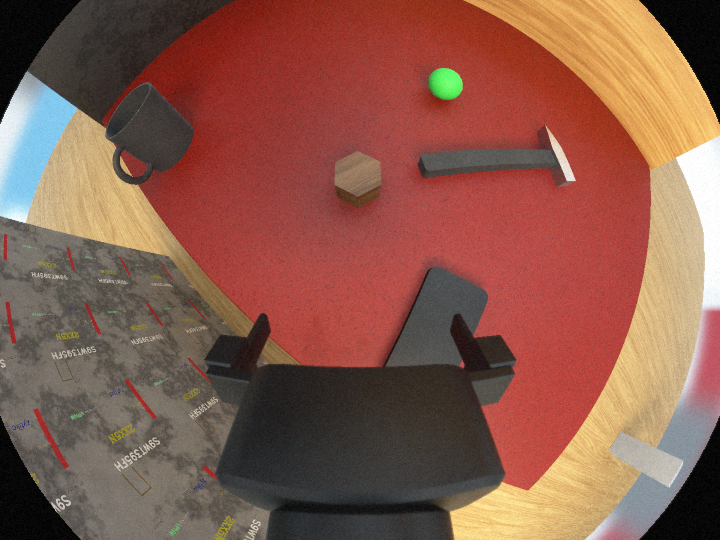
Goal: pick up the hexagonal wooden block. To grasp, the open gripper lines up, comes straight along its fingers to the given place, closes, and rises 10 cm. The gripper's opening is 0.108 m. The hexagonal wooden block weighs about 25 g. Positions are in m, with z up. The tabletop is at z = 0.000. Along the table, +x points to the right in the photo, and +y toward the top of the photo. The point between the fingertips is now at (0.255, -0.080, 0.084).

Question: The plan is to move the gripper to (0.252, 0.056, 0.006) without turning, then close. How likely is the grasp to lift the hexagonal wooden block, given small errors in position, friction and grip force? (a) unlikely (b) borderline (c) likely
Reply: c

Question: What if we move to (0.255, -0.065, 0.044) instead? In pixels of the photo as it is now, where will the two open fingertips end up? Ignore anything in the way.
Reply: (288, 295) and (431, 295)

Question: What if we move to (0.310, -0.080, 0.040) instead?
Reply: (361, 316) and (491, 312)
